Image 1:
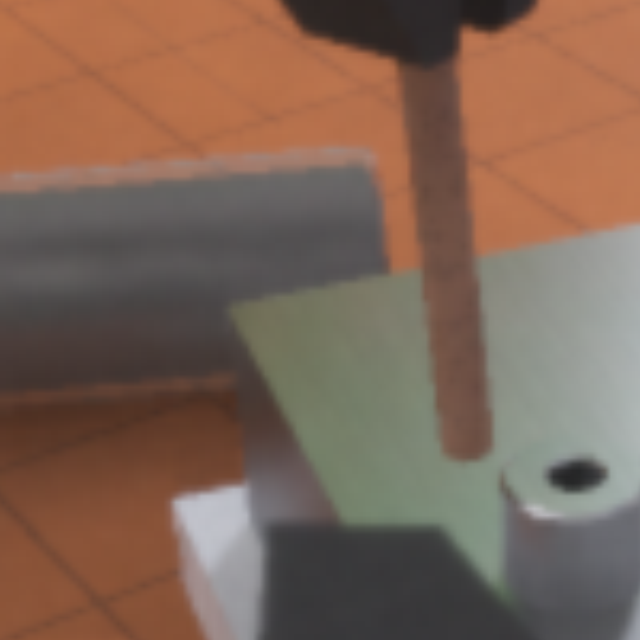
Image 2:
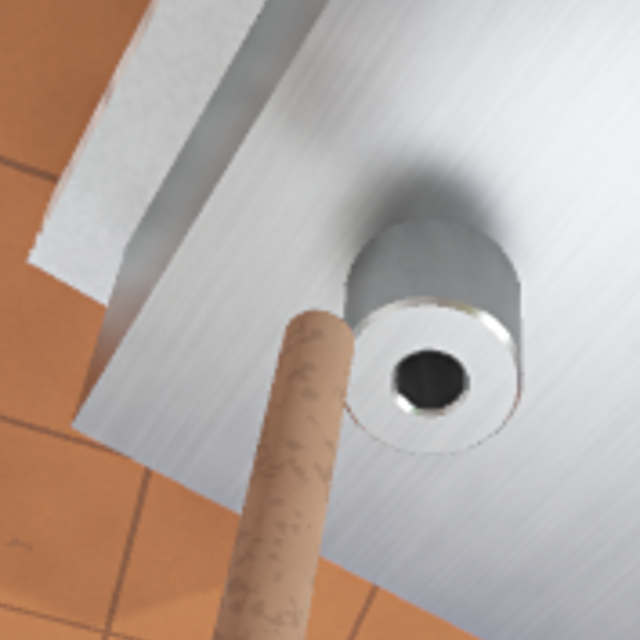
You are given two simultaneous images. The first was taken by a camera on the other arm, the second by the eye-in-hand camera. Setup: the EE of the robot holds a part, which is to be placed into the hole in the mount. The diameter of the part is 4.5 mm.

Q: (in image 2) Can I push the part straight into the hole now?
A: Not yet. Tilt the part's tail end 2° right, pivoting on its tip. Move the part 7.4 mm right and 5.4 mm away from the camera. Then guide it straight in.
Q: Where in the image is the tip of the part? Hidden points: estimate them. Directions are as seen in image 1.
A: (468, 449)
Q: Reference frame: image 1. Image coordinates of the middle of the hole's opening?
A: (575, 473)
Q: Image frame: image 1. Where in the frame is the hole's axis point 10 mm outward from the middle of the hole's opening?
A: (574, 372)
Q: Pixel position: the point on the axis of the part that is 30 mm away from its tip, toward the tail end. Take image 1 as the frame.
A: (433, 120)
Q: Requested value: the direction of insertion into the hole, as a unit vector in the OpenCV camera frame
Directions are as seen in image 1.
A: [0.02, 0.81, 0.59]
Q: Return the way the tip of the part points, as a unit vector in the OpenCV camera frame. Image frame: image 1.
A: [0.07, 0.80, 0.60]
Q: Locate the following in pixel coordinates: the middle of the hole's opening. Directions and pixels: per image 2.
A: (429, 384)
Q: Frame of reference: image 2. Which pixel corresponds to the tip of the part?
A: (319, 338)
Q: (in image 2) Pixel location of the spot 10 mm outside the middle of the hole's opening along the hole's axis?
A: (426, 480)
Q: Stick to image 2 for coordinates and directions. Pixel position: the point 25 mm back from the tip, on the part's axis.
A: (263, 614)
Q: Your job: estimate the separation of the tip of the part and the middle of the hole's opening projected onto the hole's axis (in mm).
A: 4.0 mm
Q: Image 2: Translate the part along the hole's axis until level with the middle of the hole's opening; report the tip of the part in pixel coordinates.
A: (324, 302)
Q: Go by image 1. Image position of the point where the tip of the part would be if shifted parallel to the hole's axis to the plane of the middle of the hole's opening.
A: (469, 489)
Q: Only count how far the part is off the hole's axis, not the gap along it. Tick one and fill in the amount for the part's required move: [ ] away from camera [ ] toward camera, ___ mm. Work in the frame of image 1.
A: Away from camera, 1.9 mm
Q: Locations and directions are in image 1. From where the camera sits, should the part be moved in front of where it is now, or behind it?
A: behind
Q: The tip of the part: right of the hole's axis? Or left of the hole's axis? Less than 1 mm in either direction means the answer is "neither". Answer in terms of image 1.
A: Left
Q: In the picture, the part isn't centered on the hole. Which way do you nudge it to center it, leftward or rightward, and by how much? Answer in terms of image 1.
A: Rightward, 8.9 mm
